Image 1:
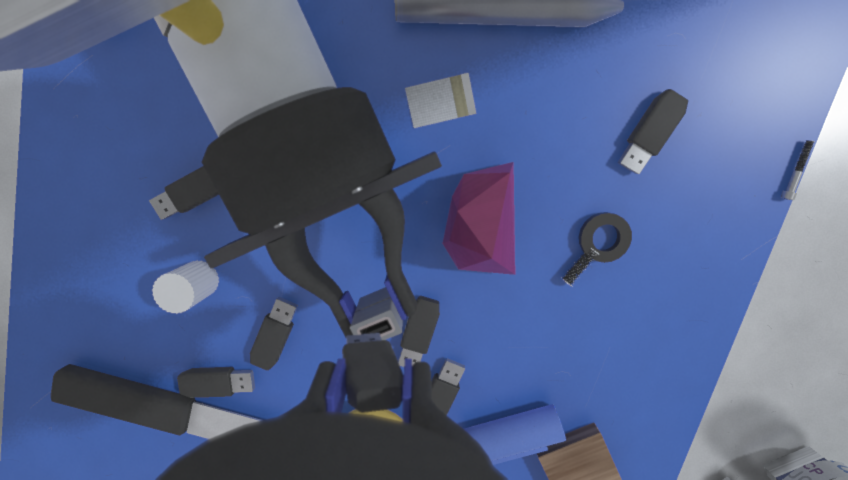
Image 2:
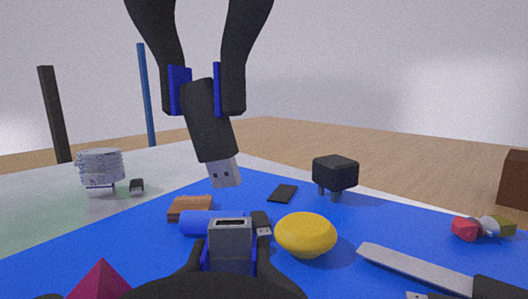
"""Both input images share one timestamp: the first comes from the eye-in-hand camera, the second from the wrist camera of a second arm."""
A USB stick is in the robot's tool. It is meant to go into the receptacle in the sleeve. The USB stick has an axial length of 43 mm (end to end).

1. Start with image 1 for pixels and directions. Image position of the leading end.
[363, 340]

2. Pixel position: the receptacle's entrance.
[376, 329]

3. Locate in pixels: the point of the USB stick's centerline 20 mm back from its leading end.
[369, 363]

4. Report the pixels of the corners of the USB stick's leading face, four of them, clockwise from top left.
[346, 335], [379, 332], [379, 344], [346, 347]

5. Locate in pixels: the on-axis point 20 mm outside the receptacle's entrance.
[371, 355]

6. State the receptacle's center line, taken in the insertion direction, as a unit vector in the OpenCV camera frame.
[-0.01, -0.27, 0.96]

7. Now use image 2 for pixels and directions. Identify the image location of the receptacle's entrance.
[230, 222]

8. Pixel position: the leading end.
[227, 185]

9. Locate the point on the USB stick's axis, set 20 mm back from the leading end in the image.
[213, 138]

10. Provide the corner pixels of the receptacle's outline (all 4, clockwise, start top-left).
[216, 220], [244, 219], [244, 224], [215, 225]

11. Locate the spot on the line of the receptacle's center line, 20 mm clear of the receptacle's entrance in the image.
[228, 179]

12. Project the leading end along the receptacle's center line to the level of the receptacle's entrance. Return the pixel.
[229, 229]

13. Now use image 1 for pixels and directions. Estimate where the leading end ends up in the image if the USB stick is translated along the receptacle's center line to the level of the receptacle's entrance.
[368, 316]

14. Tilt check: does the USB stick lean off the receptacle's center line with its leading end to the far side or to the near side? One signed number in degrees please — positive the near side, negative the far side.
-9

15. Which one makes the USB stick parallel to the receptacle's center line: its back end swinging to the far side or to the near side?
Far side

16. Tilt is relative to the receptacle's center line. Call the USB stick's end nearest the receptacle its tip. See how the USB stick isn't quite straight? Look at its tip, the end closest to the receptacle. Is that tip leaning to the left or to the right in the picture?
Left

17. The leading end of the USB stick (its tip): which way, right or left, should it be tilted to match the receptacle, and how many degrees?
Right, 11°

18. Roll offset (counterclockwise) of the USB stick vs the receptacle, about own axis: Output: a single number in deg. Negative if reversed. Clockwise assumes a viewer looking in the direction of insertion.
-24

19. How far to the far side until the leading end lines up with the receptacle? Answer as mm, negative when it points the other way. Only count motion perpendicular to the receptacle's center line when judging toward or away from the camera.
5.0

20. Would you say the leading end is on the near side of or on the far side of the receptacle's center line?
Near side
